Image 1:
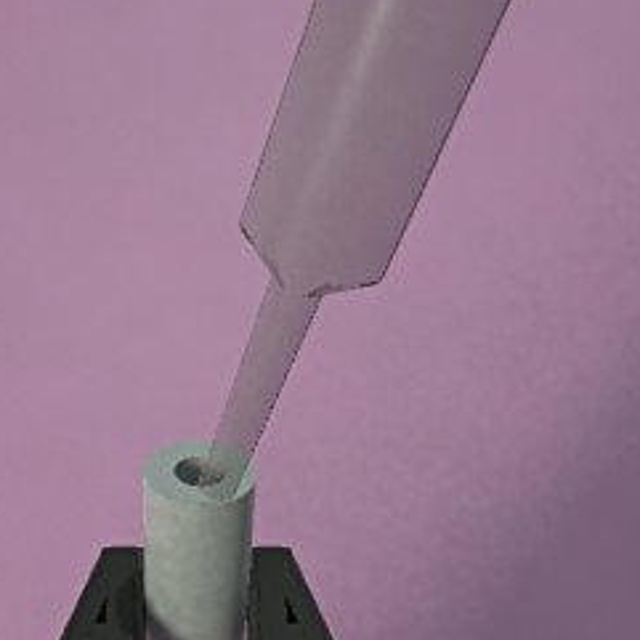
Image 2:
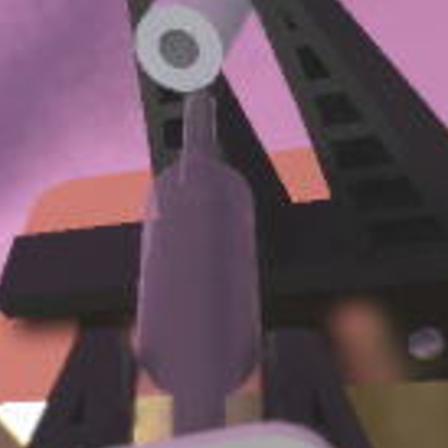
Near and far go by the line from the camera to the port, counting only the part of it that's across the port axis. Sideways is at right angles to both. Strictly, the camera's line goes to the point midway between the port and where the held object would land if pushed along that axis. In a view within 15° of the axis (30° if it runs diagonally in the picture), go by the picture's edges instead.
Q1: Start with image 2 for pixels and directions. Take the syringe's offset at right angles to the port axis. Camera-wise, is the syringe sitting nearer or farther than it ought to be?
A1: farther
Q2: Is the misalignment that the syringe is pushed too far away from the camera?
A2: Yes
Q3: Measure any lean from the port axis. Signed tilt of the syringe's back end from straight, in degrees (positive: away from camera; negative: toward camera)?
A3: -10°
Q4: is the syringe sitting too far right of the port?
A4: yes
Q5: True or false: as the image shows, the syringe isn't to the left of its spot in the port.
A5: True
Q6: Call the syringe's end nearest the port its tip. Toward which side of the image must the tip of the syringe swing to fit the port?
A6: Right
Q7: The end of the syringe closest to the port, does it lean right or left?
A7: It leans left.
